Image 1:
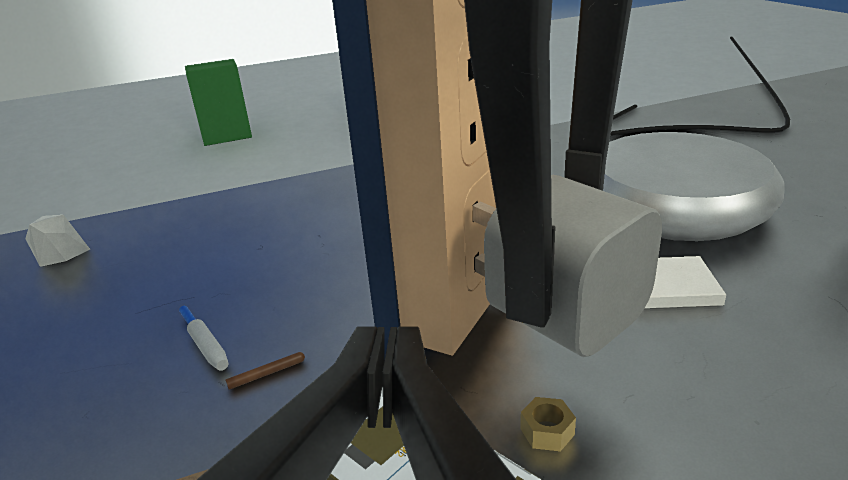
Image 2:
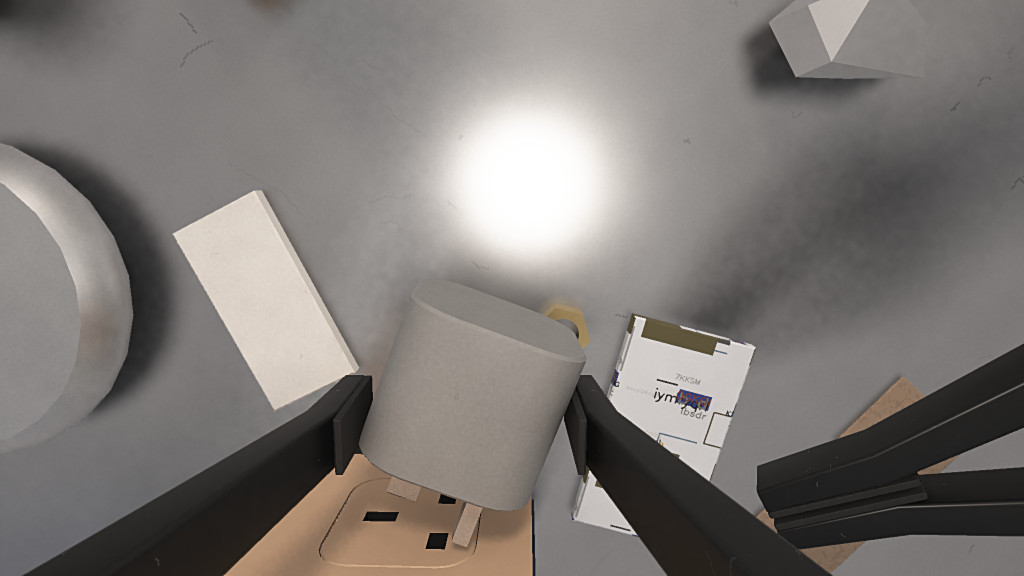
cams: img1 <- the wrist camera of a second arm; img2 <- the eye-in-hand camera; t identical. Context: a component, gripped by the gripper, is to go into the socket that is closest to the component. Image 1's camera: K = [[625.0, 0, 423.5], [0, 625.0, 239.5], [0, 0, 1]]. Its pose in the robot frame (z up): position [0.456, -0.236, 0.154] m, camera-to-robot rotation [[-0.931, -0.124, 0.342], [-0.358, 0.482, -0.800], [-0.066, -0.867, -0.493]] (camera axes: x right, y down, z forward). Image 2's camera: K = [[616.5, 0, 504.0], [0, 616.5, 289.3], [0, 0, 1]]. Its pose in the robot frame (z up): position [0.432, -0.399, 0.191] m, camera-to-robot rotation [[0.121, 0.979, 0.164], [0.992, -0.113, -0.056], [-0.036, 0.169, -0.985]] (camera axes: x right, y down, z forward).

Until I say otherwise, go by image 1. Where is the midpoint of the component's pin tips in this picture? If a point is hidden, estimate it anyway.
(494, 227)
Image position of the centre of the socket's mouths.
(485, 226)
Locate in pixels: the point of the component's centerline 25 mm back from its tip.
(547, 251)
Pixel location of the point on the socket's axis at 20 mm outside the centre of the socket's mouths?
(535, 235)
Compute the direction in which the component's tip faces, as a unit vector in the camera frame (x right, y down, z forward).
[-0.66, -0.35, 0.66]
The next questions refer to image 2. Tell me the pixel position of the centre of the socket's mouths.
(408, 517)
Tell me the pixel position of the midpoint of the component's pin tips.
(428, 503)
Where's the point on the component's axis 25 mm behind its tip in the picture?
(460, 419)
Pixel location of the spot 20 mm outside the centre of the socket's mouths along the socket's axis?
(406, 447)
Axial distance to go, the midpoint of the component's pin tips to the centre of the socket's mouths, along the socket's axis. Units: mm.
6.3 mm
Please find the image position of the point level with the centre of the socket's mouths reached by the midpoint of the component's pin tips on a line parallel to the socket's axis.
(429, 525)
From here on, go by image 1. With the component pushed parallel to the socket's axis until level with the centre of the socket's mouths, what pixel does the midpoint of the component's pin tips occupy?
(479, 224)
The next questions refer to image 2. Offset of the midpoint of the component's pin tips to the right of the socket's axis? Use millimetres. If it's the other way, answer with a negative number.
5.5
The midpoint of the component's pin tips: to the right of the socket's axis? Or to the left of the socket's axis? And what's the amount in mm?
5.5 mm right
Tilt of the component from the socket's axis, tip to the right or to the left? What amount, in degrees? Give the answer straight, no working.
20° left
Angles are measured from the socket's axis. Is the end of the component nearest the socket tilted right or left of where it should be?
left
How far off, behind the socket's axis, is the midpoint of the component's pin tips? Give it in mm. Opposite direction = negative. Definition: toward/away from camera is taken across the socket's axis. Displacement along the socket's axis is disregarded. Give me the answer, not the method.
-5.2
